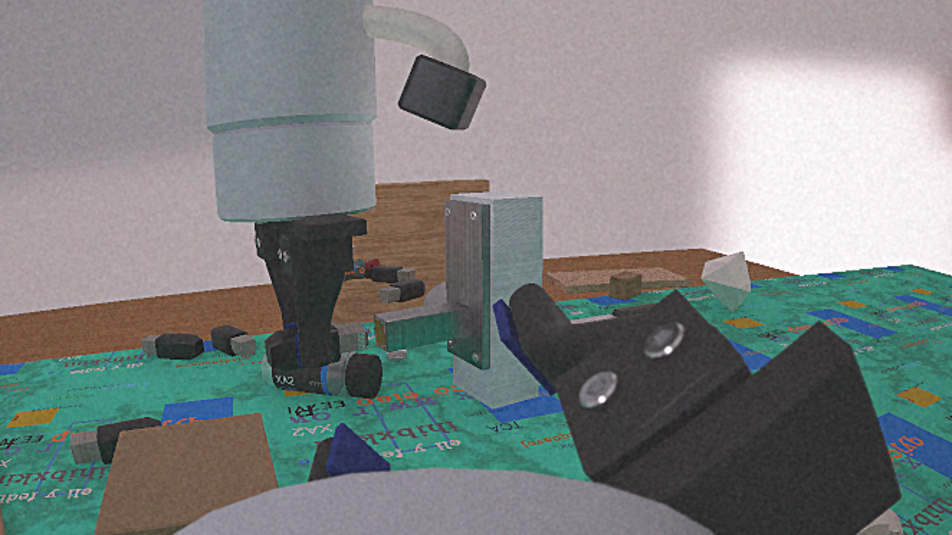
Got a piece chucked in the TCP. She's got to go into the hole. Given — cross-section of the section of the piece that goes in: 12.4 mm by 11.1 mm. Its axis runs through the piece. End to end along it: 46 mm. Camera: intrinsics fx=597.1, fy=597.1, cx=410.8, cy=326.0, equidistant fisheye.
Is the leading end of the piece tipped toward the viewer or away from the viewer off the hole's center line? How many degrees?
0°

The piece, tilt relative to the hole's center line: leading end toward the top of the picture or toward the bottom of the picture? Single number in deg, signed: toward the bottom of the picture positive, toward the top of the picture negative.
0

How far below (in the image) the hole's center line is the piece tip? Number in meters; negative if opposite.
0.000

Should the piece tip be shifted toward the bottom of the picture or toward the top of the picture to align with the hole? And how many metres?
0.000 m

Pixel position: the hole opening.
(380, 333)

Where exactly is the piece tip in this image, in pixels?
(361, 336)

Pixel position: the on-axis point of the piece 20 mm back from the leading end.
(322, 343)

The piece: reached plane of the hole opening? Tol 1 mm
no

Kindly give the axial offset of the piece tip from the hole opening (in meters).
0.010

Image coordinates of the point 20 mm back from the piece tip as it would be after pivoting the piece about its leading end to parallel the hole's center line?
(322, 343)

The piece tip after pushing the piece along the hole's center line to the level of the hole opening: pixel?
(380, 333)
